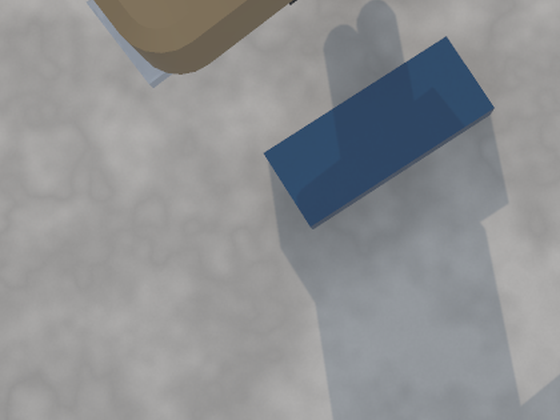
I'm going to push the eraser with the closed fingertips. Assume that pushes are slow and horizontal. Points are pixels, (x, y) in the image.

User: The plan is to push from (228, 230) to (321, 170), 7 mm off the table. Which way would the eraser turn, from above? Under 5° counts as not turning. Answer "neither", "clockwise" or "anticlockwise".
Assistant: neither
